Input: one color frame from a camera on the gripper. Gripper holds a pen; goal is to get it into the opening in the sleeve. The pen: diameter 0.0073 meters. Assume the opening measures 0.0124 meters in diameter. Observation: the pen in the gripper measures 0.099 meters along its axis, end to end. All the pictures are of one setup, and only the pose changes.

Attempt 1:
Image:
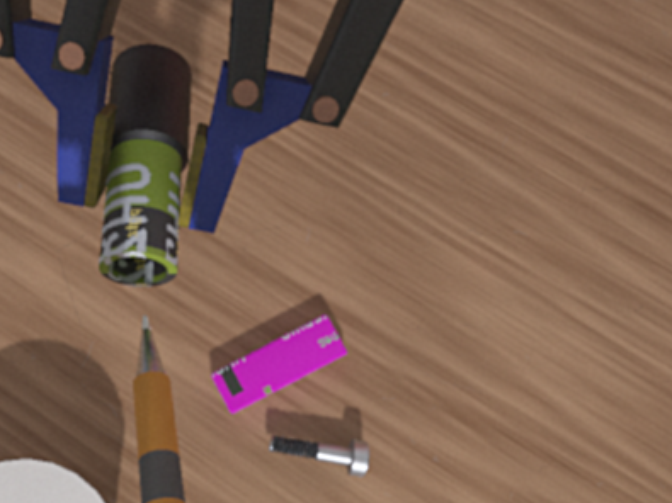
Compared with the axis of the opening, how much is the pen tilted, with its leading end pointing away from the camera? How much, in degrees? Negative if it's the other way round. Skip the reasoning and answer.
+19

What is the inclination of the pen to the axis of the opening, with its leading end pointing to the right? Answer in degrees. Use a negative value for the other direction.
-7

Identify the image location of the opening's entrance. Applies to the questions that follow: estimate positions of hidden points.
[138, 270]

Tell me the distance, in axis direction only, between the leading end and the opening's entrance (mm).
7.7

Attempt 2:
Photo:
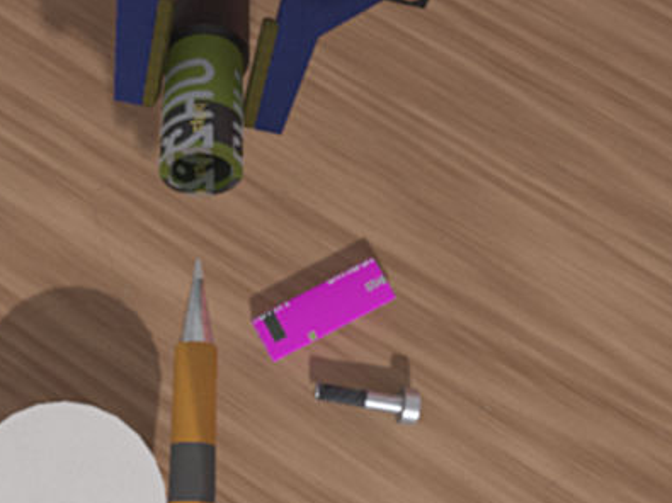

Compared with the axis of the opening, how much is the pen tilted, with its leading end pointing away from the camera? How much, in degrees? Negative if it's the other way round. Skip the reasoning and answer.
0

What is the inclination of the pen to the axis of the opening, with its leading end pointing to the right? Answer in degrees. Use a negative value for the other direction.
0

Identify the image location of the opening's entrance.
[200, 173]

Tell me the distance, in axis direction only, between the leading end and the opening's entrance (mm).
18.6

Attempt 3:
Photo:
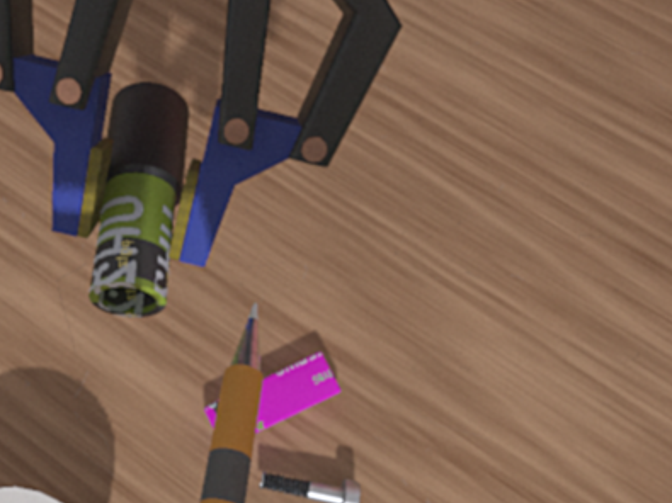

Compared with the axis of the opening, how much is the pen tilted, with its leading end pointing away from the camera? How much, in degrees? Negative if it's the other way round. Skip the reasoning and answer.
+10

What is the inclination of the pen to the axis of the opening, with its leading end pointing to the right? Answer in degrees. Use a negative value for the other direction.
+8

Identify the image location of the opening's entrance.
[127, 300]

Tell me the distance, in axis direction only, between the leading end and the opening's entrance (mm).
0.8

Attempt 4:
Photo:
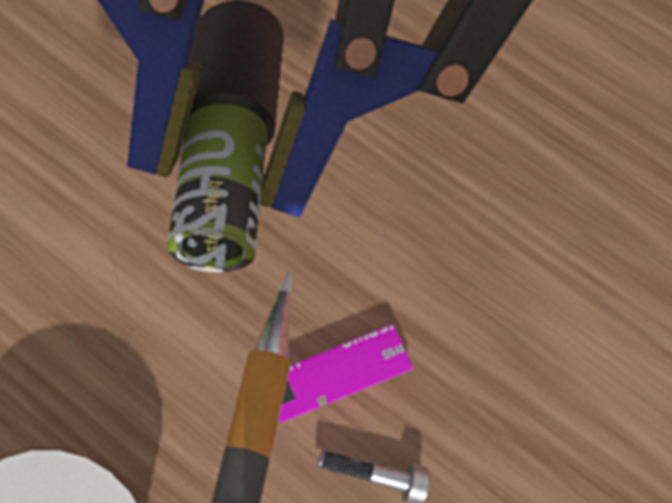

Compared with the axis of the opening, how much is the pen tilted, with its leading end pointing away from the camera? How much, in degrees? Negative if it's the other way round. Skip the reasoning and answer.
+1

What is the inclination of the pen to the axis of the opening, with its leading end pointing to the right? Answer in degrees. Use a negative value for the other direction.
+8

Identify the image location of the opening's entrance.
[210, 251]

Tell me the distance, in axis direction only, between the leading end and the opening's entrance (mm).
2.3

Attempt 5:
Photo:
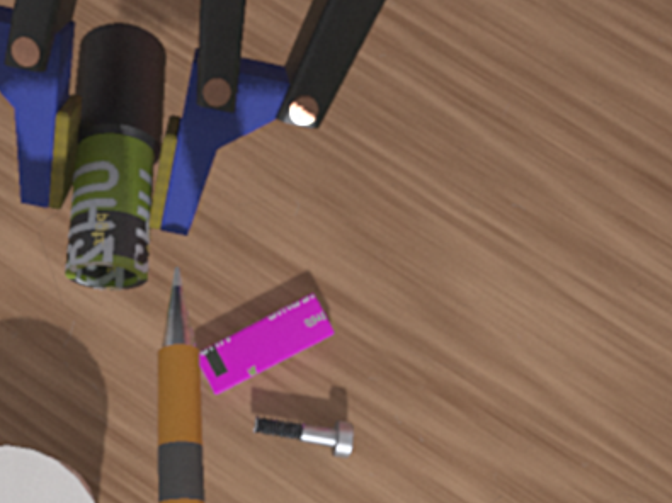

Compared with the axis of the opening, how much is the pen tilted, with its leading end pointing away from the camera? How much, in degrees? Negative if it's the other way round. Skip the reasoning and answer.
+9

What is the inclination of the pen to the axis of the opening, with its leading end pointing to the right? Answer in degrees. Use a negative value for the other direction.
-2

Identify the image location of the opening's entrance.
[106, 276]

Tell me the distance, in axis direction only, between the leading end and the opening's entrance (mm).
0.2

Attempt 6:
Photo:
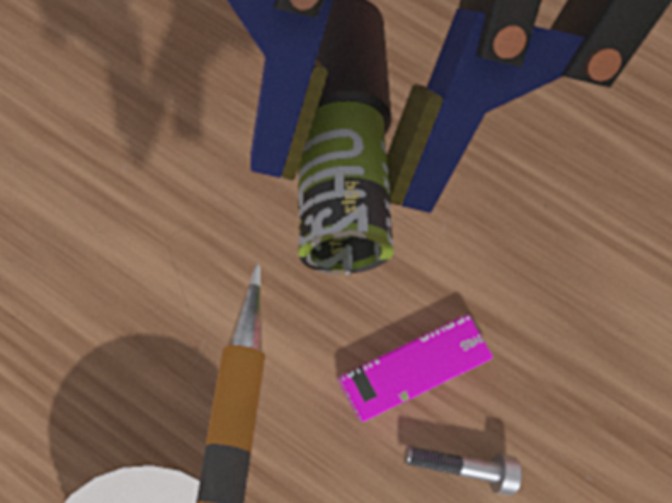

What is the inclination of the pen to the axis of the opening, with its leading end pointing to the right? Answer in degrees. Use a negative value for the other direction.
+7

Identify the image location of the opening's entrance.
[345, 253]

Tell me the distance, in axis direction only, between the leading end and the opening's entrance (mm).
1.9
